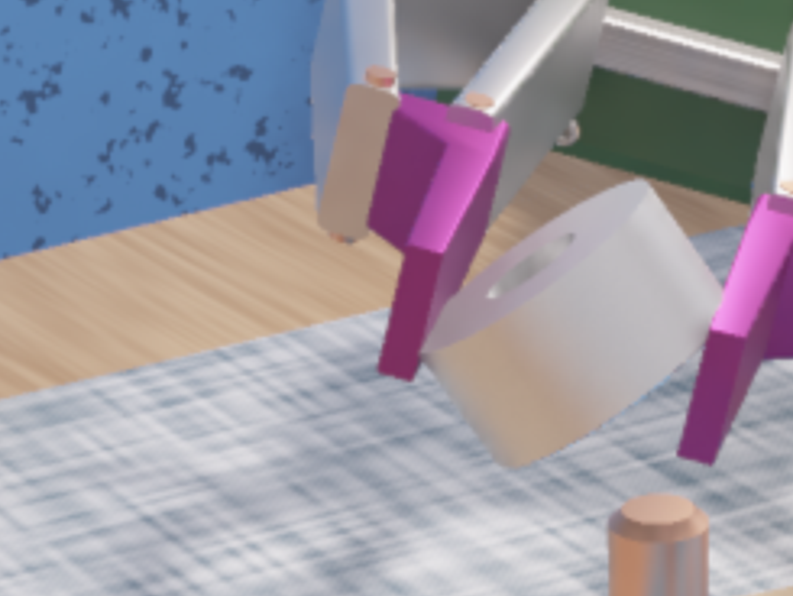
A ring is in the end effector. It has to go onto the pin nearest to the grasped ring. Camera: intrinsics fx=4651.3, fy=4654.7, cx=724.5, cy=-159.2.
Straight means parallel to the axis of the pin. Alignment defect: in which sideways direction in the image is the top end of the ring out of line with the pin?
Left

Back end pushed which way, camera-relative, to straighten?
Toward the camera.

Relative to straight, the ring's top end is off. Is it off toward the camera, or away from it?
away

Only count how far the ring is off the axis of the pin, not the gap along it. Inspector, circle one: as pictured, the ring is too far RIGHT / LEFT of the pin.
Left

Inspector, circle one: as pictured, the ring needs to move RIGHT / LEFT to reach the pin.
Right
